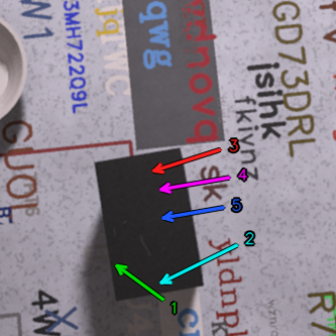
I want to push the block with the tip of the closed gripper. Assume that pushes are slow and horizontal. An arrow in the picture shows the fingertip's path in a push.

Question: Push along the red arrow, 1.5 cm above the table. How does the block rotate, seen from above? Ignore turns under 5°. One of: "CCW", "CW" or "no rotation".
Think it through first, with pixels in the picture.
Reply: The push goes from (219, 149) to (154, 170).
In the picture, it goes mostly left.
The center of mass is at (153, 220).
The push's line passes above the center of mass.
Pushing left, above the center of mass, turns it counterclockwise.
Answer: CCW
